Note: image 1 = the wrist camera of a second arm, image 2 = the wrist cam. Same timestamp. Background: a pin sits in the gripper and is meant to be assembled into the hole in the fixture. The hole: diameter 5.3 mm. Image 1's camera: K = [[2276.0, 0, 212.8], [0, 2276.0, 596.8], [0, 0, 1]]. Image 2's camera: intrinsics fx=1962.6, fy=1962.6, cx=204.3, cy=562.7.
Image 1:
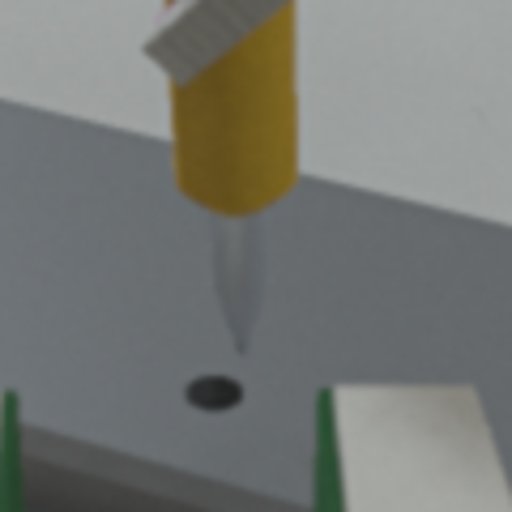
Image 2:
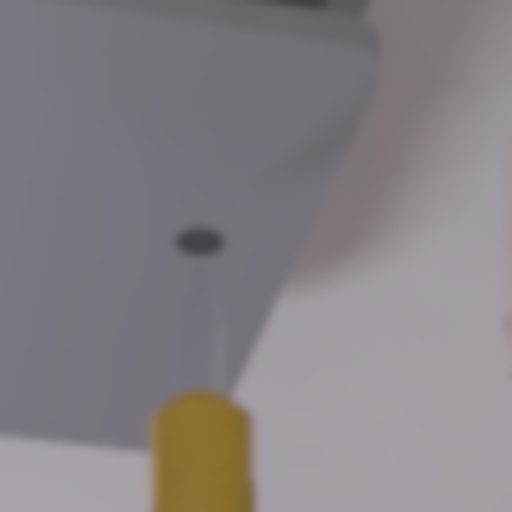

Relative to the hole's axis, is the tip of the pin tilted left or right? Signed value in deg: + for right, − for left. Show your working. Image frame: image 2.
Tip at (199, 265)
20 mm back along its center line: (202, 440)
If it were straight, that would be at (199, 436)
The difference has a component of 2.9 px right
At about 10.18 px/mm, that's 2.9 / 10.18 = 0.3 mm
Its rear end leans asin(0.3 / 20) = 1° that way, so its tip points left
Answer: -1

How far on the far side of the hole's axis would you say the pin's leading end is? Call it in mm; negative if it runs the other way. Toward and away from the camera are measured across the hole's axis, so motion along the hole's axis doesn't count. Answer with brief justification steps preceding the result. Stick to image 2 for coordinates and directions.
Image 2: tip at (199, 265), hole at (200, 242)
Image 1: tip at (243, 353), hole at (214, 393)
Let g be the gap along the axis, d the offset away from image 2's camera, and s the offset to the right in image 2
s ≈ 0.0 mm
In image 2 it looks 2.4 mm out along the axis: 0.82 g + 0.57 d = 2.4
In image 1 it looks 2.5 mm across the axis (right is positive): -0.98 d - 0.2 s = 2.5
Solving: g = 4.7 mm, d = -2.6 mm
Answer: -2.6

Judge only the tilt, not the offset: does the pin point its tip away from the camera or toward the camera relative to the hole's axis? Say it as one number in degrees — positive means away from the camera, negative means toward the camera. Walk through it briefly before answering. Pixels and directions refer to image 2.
If it were straight, the pin would be seen about 56° from end-on
It's seen about 58° from end-on
Its rear end leans 58 - 56 = 2° away from the camera, so its tip points toward the camera
Answer: -2
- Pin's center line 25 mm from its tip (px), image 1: (233, 98)
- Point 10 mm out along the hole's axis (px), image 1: (214, 299)
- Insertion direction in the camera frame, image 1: [0.00, 0.73, 0.68]
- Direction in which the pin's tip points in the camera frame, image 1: [0.04, 0.73, 0.68]
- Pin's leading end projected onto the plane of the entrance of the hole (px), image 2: (199, 227)
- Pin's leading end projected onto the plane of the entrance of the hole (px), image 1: (243, 396)

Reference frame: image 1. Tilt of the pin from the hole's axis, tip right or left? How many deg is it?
Right, 3°

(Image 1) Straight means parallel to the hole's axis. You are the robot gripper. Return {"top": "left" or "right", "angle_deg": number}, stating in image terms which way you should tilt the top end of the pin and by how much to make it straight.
{"top": "right", "angle_deg": 3}
